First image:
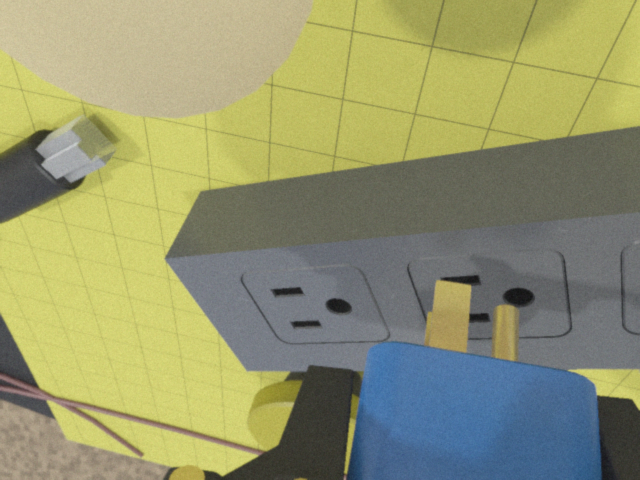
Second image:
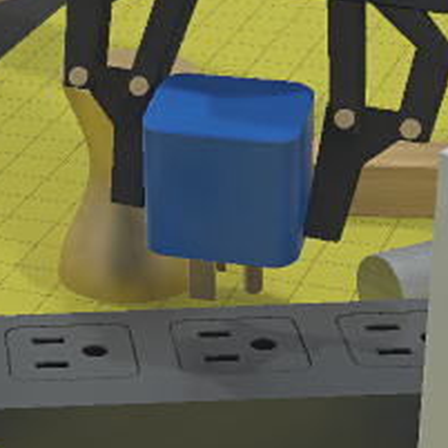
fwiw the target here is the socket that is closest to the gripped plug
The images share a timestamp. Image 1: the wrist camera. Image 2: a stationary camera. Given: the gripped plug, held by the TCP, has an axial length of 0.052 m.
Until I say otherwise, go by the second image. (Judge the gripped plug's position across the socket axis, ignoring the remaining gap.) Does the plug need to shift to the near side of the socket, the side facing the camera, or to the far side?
near
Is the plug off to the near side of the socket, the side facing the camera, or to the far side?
far
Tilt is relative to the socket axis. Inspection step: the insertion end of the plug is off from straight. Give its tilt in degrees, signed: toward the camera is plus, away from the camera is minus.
-10°
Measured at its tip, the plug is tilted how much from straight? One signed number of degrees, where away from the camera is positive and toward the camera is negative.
+10°
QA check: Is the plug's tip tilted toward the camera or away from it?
The tip is tilted 10° away from the camera.
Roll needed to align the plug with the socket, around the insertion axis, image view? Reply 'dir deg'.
ccw 20
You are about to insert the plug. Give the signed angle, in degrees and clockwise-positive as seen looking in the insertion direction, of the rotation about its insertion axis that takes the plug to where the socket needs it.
-20°
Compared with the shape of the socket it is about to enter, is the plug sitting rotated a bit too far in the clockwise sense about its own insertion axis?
Yes
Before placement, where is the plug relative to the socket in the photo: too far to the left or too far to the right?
It's too far to the left.
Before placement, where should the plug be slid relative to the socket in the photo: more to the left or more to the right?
It should be slid more to the right.
